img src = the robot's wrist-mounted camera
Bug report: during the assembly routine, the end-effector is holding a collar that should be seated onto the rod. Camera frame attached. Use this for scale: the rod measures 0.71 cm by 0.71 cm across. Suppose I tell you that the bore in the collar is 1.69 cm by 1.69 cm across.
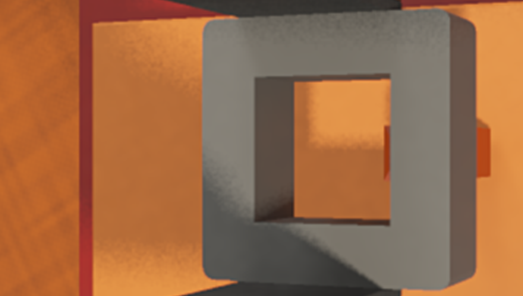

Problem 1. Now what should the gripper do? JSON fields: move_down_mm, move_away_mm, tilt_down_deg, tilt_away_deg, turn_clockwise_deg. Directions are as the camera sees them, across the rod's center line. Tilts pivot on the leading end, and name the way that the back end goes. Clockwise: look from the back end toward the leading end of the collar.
{"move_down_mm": 0.5, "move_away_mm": -5.1, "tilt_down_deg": 0, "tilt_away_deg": 0, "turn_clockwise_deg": 0}
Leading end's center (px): (356,149)
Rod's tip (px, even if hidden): (405,153)
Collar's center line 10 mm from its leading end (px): (322,149)
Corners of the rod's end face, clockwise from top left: (391,138), (419,138), (419,168), (391,167)
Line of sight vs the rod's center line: 20°
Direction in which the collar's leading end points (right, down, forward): [0.35, 0.00, 0.94]
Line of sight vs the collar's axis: 23°
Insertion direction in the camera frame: [0.35, 0.00, 0.94]
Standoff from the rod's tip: 3 mm
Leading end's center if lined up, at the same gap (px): (396,153)
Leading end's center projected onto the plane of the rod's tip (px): (366,149)
